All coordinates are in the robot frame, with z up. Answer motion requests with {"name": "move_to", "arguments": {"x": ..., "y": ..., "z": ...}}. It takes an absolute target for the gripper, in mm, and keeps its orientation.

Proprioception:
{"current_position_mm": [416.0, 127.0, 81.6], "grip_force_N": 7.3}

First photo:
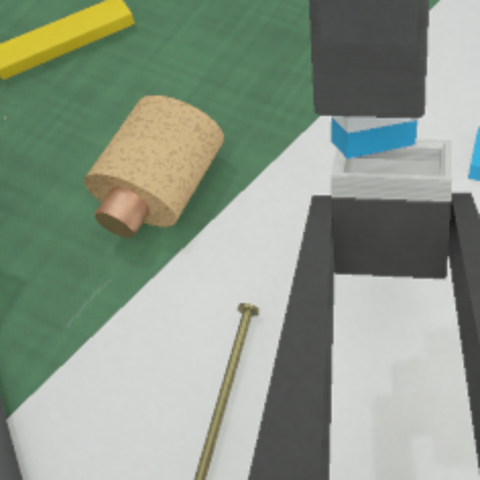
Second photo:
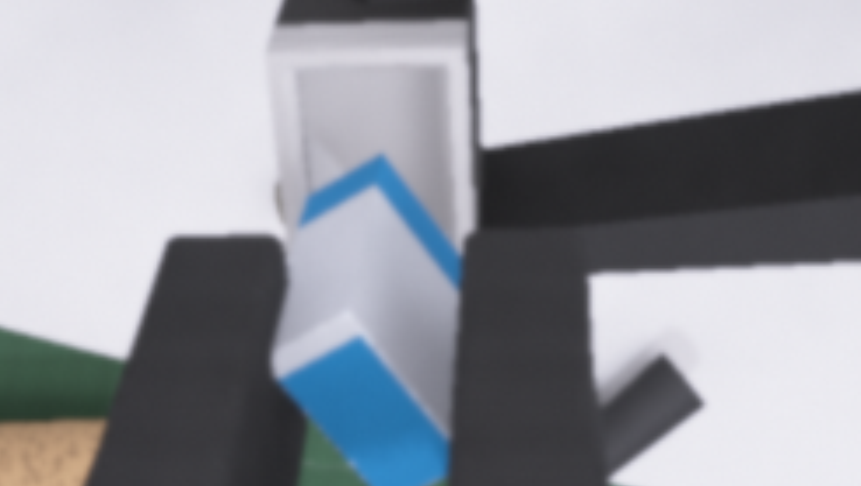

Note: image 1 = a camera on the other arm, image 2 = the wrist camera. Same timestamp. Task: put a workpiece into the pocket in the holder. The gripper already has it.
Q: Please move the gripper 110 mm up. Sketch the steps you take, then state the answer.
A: Now at [416.0, 127.0, 81.6]
Move by [0.0, 0.0, 110.0]
x: 416.0 + 0.0 = 416.0
y: 127.0 + 0.0 = 127.0
z: 81.6 + 110.0 = 191.6
=> {"name": "move_to", "arguments": {"x": 416.0, "y": 127.0, "z": 191.6}}
